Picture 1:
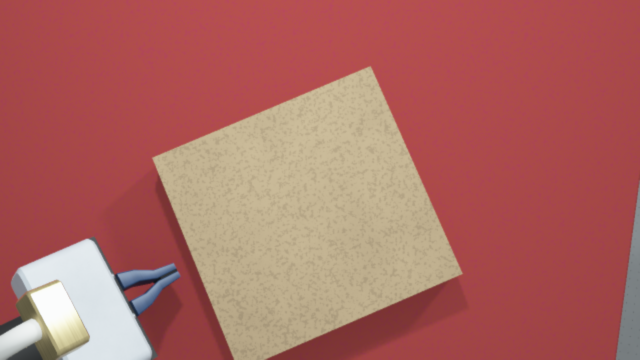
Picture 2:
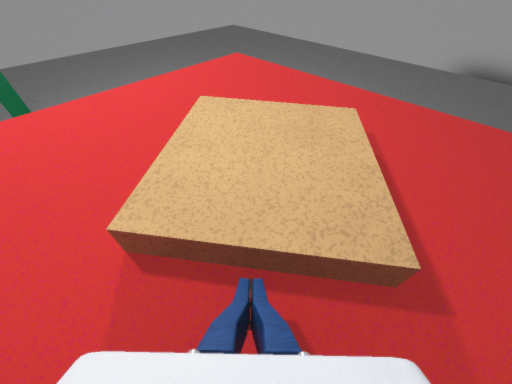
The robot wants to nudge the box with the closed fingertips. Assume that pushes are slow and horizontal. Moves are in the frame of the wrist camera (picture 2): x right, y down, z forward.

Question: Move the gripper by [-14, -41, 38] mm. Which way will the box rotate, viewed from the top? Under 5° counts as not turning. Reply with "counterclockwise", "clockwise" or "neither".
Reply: clockwise

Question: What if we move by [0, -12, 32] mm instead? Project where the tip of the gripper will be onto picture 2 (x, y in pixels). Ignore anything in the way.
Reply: [251, 254]

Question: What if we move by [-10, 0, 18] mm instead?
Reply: [236, 280]

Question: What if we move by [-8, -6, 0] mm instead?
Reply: [237, 283]
